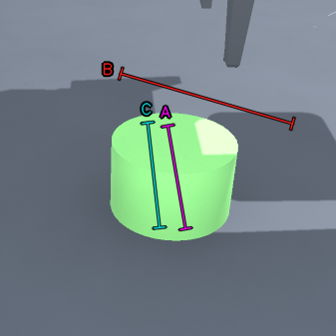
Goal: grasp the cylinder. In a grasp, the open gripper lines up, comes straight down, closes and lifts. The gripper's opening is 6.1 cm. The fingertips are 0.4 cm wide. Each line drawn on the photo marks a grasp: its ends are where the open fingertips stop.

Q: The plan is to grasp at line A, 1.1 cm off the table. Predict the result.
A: It's held firmly, and lifts cleanly.
